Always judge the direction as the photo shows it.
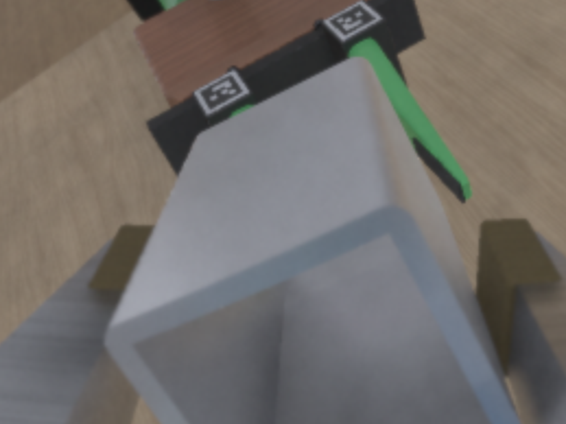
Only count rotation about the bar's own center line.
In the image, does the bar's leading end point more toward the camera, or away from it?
away
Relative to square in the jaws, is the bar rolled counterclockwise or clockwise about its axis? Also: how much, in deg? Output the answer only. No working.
26.2° counterclockwise
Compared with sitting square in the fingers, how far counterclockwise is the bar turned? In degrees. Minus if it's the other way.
26.2
